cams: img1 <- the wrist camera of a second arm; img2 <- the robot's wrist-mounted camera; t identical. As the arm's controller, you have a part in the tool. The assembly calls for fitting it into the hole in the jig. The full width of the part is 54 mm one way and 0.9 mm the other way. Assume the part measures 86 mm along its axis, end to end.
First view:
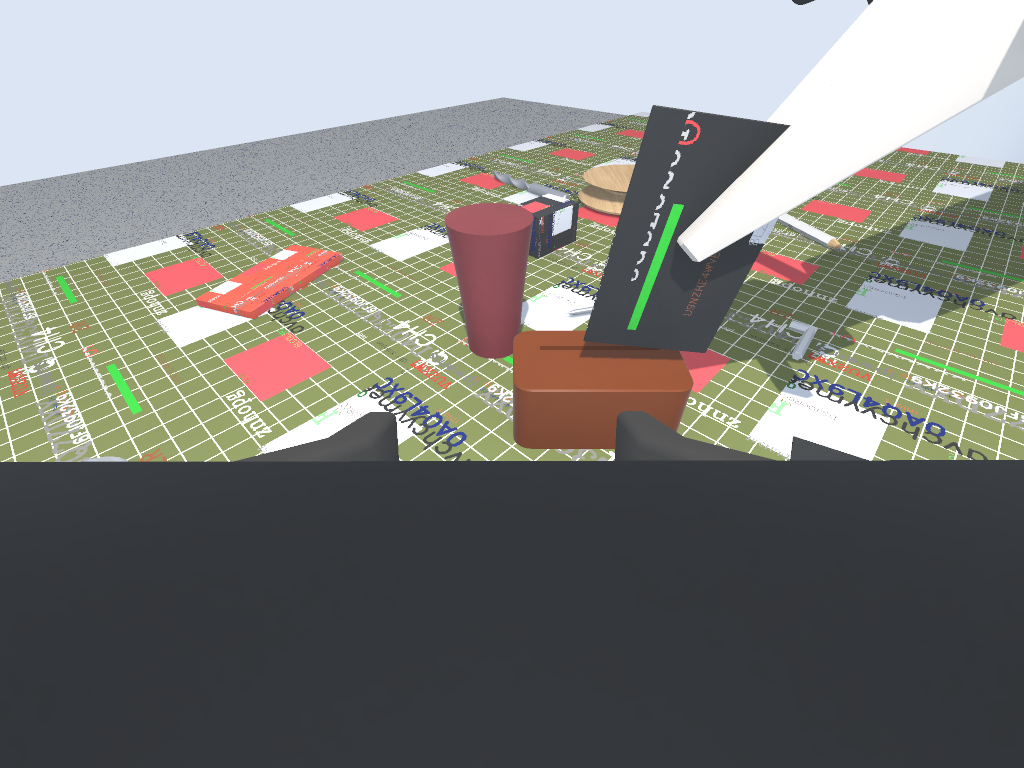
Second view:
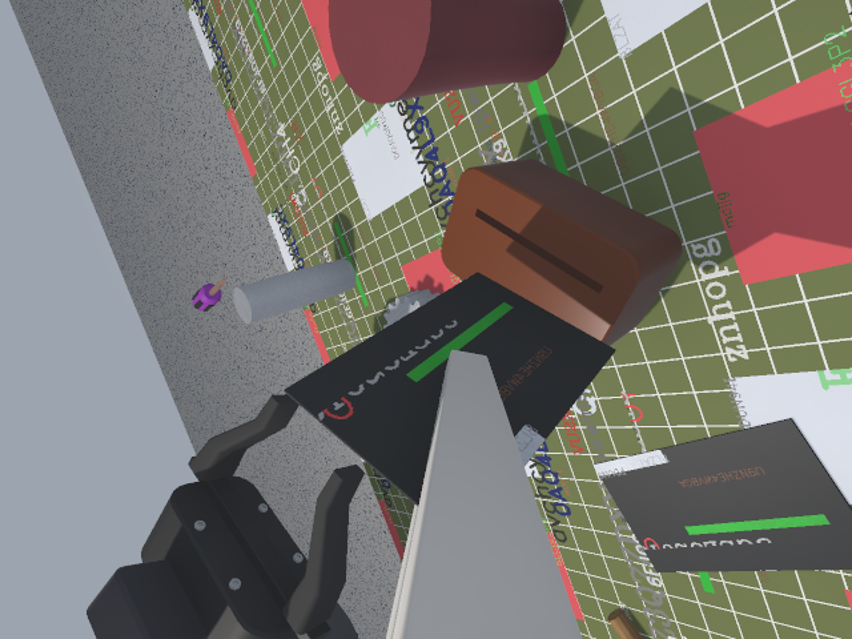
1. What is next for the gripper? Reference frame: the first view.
Swing the part's rear end 8° to the left, pivoting on its tip. Move the part 19 mm to the left and 8 mm further from the camera. Then slide it straight in.
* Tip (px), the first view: (644, 346)
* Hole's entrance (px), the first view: (600, 348)
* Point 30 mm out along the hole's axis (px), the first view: (609, 290)
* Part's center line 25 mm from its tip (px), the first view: (665, 296)
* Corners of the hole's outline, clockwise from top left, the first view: (539, 346), (659, 346), (661, 350), (540, 350)
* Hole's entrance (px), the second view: (533, 247)
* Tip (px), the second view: (542, 308)
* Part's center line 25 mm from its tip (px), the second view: (505, 340)
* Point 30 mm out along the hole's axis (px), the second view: (479, 268)
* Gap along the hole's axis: 10 mm
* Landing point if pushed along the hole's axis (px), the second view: (557, 300)
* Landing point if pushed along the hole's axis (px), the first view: (640, 364)
